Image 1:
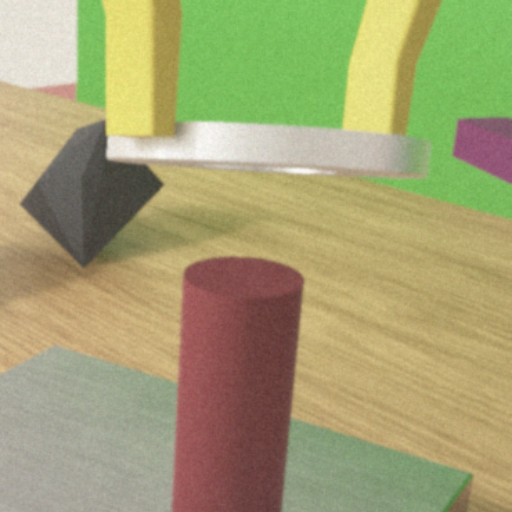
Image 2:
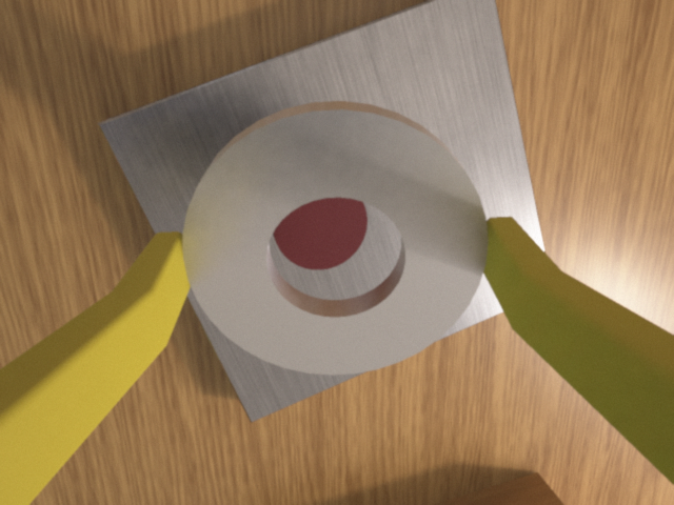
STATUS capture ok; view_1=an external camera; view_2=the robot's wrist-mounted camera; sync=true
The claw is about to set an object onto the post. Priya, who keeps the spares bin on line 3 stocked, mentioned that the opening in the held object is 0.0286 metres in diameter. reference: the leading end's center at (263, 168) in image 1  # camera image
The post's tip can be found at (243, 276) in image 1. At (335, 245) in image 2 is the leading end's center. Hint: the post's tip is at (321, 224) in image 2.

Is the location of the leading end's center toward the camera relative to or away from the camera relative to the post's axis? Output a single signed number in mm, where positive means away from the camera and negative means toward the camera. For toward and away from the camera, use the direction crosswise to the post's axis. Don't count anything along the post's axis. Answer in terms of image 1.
-0.3

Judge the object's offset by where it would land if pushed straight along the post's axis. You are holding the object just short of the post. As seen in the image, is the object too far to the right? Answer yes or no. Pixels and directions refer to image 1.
Yes

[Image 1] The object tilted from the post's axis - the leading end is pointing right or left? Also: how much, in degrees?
0.5° left

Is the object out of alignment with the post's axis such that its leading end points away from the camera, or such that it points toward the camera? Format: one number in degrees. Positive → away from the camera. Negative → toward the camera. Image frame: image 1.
-15.7

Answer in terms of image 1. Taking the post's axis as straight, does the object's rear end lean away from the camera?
Yes
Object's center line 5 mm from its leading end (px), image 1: (265, 143)
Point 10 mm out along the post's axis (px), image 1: (246, 230)
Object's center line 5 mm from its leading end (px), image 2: (336, 257)
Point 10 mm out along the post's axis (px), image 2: (329, 236)
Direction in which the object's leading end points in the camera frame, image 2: [-0.02, -0.50, 0.87]
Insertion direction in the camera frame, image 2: [-0.22, -0.32, 0.92]
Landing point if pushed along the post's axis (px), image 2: (315, 218)
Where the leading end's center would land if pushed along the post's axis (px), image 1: (254, 277)

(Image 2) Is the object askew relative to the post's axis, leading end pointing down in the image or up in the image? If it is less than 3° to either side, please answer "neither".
Up

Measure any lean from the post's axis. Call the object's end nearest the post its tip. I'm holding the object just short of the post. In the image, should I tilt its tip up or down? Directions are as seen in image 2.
Down

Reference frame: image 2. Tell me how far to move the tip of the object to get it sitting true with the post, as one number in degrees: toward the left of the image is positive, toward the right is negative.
11.4°

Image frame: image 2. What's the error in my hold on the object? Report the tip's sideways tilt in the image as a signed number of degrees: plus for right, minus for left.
11.4°
